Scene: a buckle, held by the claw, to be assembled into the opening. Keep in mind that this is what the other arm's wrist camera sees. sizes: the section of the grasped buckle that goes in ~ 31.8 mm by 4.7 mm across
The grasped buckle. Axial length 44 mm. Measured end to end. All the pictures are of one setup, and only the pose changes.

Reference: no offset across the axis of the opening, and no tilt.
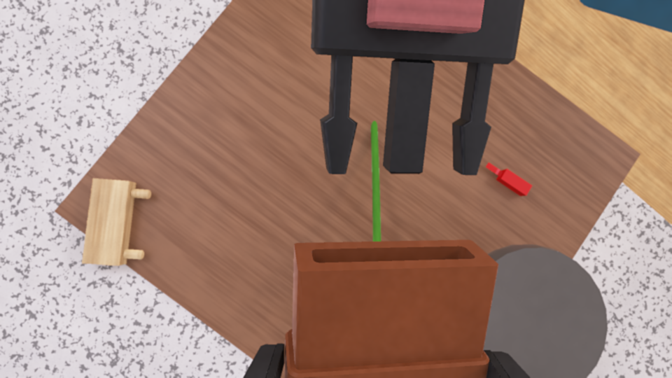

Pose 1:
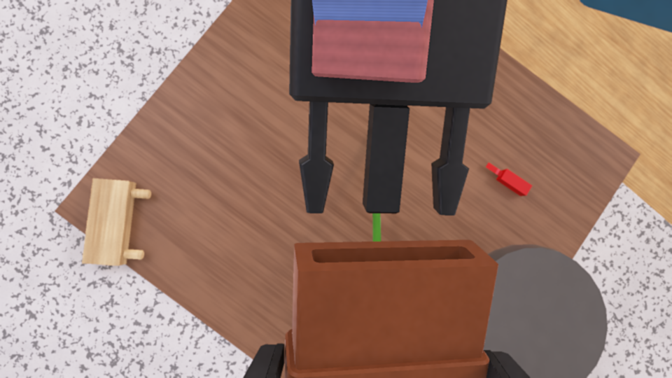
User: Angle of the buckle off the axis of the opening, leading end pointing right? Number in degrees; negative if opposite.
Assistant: 0
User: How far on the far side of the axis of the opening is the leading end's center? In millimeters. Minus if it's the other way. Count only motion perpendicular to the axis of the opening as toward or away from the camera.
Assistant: -1

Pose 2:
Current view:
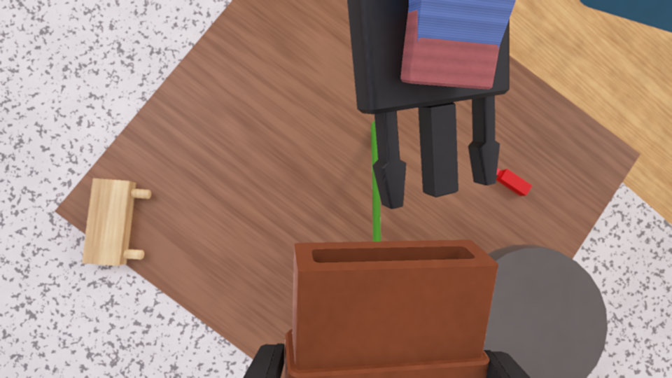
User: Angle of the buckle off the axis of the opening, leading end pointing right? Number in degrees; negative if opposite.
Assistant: +9
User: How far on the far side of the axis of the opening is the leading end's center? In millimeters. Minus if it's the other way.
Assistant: +17

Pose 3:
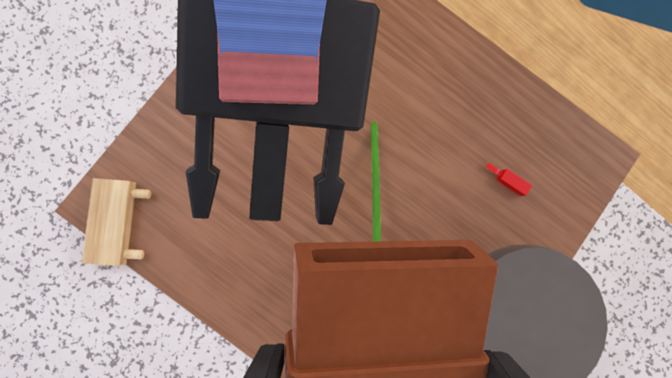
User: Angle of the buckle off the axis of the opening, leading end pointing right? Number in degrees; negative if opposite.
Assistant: -4
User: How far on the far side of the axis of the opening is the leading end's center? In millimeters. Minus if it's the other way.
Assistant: +5

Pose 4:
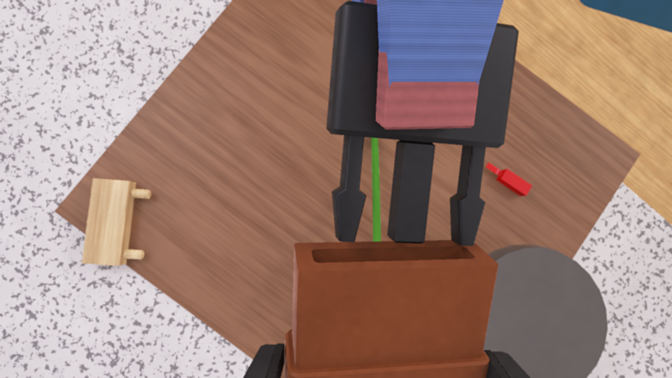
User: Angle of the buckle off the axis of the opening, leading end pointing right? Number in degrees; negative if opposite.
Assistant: 0
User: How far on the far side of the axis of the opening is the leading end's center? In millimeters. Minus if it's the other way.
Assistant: +2
